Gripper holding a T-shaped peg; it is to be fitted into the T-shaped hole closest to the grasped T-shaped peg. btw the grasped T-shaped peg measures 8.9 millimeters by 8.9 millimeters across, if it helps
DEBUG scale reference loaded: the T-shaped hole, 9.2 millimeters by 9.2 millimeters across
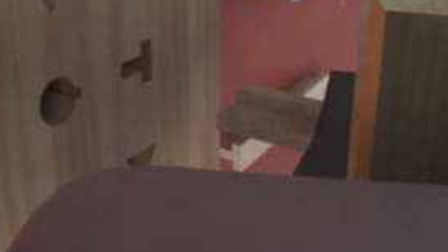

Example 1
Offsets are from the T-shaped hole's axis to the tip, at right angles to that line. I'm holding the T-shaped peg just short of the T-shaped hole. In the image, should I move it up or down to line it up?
up

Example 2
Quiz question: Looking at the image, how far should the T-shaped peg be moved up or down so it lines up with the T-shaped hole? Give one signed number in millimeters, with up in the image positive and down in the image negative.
+3.6 mm

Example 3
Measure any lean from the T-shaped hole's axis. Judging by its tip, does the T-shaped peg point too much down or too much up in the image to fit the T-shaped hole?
down

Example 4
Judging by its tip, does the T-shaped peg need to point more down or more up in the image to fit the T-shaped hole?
up
